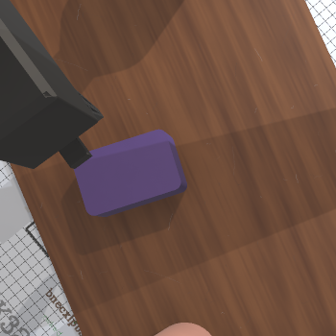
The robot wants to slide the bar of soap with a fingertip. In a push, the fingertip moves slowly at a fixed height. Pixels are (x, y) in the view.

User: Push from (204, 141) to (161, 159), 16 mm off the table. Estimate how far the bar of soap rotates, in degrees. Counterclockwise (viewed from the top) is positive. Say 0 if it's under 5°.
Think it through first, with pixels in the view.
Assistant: In the view, it goes mostly left.
The center of mass is at (131, 174).
The push's line passes through the center of mass.
Pushing left, through the center of mass, slides it with almost no turn.
Answer: 0
